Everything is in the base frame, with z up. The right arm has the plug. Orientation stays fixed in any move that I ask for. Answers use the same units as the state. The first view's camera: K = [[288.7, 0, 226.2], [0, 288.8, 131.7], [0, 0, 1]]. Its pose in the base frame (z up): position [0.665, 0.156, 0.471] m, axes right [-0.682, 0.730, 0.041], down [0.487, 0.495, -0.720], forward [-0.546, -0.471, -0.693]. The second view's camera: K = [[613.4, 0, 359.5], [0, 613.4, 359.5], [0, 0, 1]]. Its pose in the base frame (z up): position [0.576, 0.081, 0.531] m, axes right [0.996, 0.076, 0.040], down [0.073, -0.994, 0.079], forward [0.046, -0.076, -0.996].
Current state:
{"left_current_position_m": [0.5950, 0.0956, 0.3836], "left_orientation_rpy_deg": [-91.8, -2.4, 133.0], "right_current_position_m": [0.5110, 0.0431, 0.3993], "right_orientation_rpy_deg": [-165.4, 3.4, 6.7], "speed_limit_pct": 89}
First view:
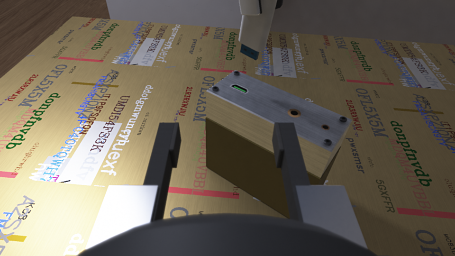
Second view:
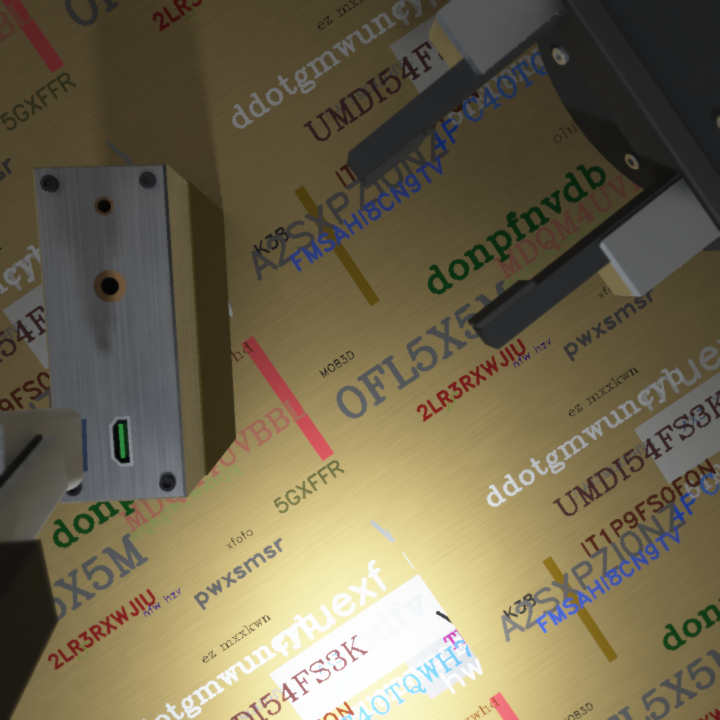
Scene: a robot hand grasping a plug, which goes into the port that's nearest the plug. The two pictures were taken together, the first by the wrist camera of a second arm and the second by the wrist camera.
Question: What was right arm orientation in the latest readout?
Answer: [-165.4, 3.4, 6.7]

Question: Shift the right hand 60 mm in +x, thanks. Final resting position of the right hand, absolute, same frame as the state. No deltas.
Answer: [0.5710, 0.0431, 0.3993]
